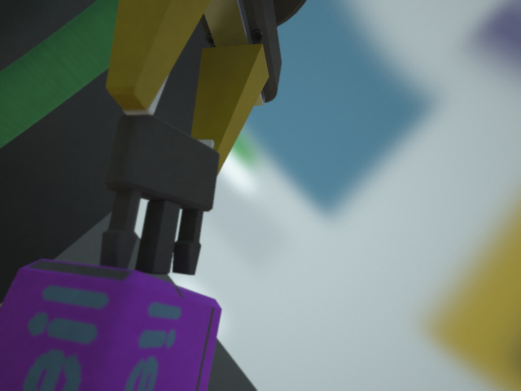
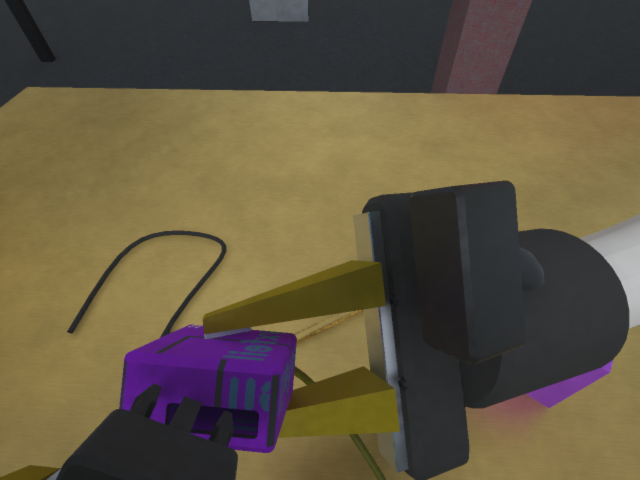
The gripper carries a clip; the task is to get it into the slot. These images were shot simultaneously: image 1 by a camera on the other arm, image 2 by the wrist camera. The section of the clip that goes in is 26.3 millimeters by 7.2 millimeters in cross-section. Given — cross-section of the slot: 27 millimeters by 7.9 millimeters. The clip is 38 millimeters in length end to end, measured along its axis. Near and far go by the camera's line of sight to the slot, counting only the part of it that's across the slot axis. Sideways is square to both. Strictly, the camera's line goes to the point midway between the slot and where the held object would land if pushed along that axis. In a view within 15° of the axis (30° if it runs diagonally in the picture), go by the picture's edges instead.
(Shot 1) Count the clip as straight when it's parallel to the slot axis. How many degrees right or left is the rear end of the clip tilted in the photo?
7° left.
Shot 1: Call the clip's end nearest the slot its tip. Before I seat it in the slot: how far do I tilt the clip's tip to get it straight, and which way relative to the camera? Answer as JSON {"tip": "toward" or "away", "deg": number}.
{"tip": "toward", "deg": 9}
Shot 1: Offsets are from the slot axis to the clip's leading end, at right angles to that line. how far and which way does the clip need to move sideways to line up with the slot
6.3 mm left
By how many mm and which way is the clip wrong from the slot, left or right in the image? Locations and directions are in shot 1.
6.3 mm right
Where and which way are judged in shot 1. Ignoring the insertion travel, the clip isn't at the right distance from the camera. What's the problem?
It's too far from the camera.
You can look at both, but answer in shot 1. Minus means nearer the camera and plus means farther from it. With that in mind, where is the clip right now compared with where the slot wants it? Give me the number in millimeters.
+3.1 mm
